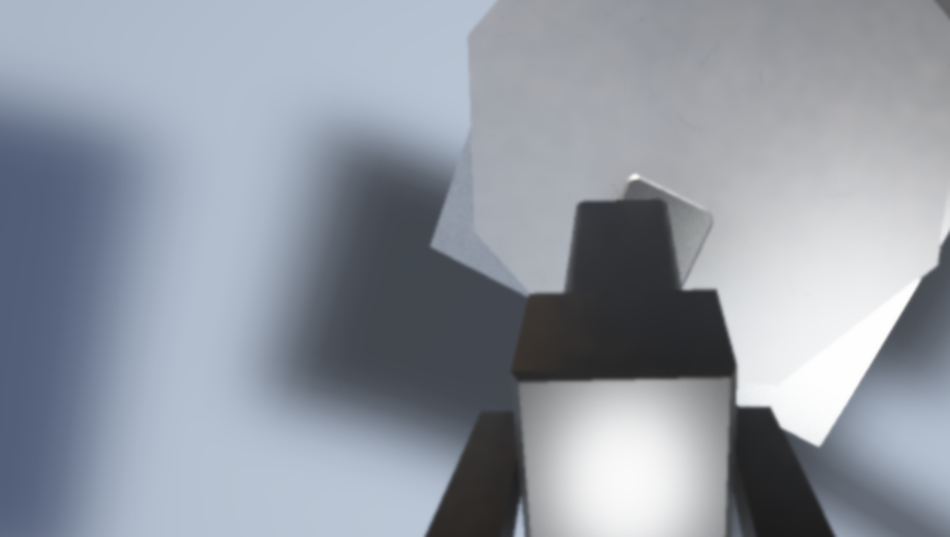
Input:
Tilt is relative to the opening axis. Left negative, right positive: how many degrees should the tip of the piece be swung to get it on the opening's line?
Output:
15°

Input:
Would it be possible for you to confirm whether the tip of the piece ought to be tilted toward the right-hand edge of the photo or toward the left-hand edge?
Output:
It ought to be tilted toward the right-hand edge.

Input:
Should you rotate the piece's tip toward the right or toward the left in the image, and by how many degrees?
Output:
Toward the right, 15°

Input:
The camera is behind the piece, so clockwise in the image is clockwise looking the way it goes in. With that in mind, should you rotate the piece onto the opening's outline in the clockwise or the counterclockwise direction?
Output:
Rotate it in the clockwise direction.

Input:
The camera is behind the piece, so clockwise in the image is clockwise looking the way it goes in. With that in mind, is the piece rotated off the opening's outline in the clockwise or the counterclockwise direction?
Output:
It's rotated off in the counterclockwise direction.

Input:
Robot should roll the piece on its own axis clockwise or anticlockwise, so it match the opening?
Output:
clockwise

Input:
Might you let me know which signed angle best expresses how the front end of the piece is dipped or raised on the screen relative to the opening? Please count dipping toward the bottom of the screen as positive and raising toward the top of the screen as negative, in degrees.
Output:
-6°

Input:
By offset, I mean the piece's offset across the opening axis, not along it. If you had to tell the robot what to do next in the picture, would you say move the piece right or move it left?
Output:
I'd say move it right.

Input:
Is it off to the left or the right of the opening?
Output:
left

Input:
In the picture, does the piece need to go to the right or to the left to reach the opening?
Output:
It needs to go to the right.
